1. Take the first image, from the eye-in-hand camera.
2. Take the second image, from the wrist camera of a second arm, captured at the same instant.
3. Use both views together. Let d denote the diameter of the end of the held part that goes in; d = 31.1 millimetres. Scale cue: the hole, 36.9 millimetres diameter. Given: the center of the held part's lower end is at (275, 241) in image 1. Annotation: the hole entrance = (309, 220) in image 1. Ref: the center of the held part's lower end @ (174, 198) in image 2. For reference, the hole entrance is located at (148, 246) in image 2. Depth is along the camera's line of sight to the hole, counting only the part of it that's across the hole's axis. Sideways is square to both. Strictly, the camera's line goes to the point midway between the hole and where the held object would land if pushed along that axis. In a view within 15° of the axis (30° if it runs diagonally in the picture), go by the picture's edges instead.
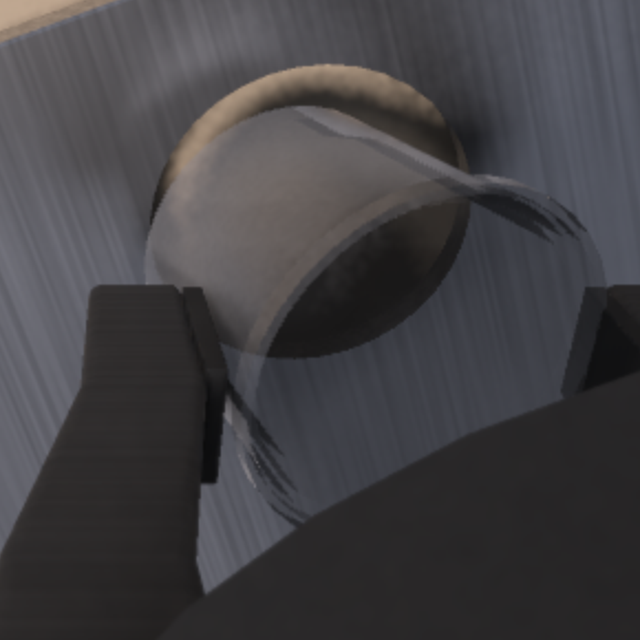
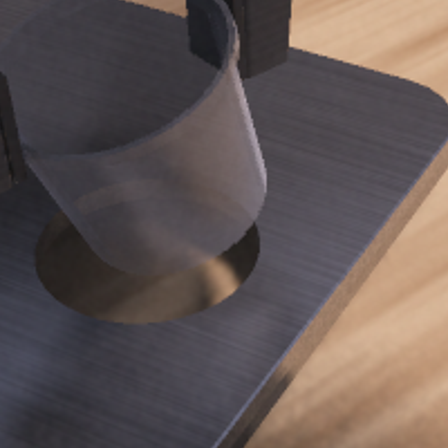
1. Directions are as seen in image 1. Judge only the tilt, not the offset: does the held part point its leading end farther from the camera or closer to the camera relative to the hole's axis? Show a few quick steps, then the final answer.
Leading end at (275, 241)
30 mm back along its center line: (427, 373)
If it were straight, that would be at (336, 377)
The difference has a component of 41.9 px farther from the camera
At about 9.11 px/mm, that's 41.9 / 9.11 = 4.6 mm
Its back end leans asin(4.6 / 30) = 9° that way, so its leading end points closer to the camera
Final answer: closer

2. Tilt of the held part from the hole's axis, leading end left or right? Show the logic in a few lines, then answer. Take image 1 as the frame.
Leading end at (275, 241)
30 mm back along its center line: (427, 373)
If it were straight, that would be at (336, 377)
The difference has a component of 83.5 px right
At about 11.22 px/mm, that's 83.5 / 11.22 = 7.4 mm
Its back end leans asin(7.4 / 30) = 14° that way, so its leading end points left
Final answer: left

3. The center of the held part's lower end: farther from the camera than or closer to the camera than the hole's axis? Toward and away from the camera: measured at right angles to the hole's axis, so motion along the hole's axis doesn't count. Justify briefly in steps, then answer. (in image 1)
Image 1: leading end at (275, 241), hole at (309, 220)
Image 2: leading end at (174, 198), hole at (148, 246)
Let g be the gap along the axis, d the offset away from image 1's camera, and s the offset to the right in image 1
s ≈ -4.4 mm
In image 1 it looks 0.3 mm out along the axis: 0.45 g + 0.89 d + 0.03 s = 0.3
In image 2 it looks 7.2 mm out along the axis: 0.77 g + 0.31 d - 0.56 s = 7.2
Solving: g = 7.5 mm, d = -3.3 mm
Final answer: closer

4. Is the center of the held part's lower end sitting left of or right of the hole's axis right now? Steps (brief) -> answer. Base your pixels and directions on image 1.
Leading end at (275, 241), hole at (309, 220)
Gap along the axis ≈ 7.6 mm
Pushed straight in, it lands at (262, 213)
Its miss has a component of 39.4 px left
Scale that way ≈ 8.91 px/mm
Offset = 39.4 / 8.91 = 4.4 mm
Final answer: left
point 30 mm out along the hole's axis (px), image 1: (374, 344)
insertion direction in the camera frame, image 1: [0.00, -0.49, 0.87]
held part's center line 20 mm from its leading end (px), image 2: (131, 111)
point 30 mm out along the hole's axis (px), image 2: (128, 90)
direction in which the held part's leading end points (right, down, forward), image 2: [0.20, 0.57, 0.80]
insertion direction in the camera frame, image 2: [-0.02, 0.73, 0.69]
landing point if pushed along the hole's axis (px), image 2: (177, 234)
